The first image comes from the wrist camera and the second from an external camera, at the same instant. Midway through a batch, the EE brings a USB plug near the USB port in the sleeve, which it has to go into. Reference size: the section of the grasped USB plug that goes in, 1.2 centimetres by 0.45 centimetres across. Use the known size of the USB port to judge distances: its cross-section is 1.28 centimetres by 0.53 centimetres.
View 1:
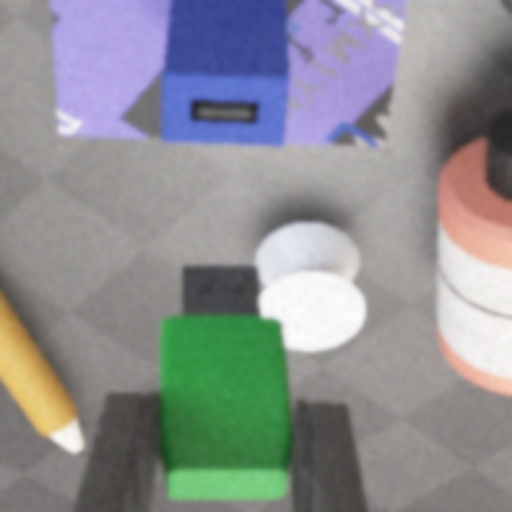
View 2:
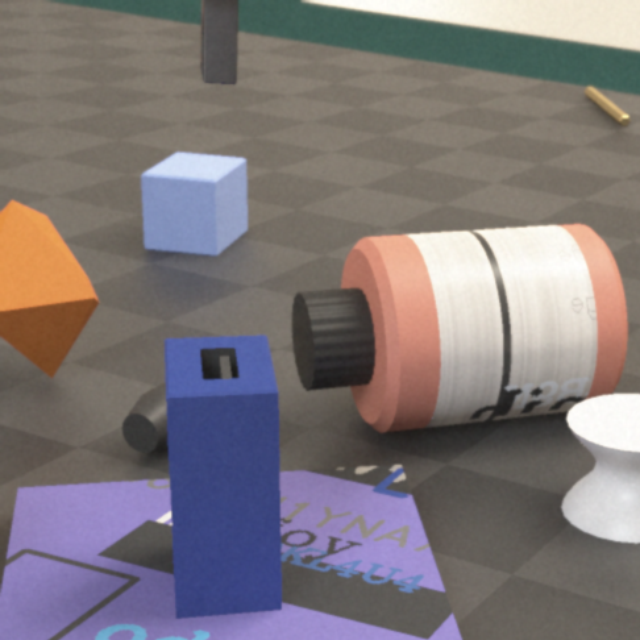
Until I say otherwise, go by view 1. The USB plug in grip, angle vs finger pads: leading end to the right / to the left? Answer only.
left
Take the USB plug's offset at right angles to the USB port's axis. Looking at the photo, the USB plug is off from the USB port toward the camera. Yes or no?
No
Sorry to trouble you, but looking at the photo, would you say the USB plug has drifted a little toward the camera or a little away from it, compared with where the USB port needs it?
away
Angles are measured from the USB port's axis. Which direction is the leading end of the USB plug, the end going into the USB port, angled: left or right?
left
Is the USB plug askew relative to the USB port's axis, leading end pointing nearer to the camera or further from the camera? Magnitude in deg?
3° nearer
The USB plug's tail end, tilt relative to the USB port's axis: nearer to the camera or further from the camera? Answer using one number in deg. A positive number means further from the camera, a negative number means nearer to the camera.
3
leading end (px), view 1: [220, 273]
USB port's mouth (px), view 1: [224, 111]
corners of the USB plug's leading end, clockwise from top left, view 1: [181, 263], [259, 263], [257, 283], [181, 283]
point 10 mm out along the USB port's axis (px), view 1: [223, 143]
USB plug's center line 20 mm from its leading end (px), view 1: [223, 373]
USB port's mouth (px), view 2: [219, 363]
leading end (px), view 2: [218, 77]
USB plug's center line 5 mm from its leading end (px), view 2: [218, 41]
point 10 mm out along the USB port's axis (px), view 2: [217, 300]
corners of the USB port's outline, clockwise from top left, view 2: [199, 348], [235, 347], [239, 378], [202, 380]
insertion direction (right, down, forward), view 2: [-0.07, 0.93, 0.36]
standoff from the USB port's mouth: 43.1 mm
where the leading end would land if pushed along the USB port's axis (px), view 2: [226, 362]
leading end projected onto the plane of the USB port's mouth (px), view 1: [225, 116]
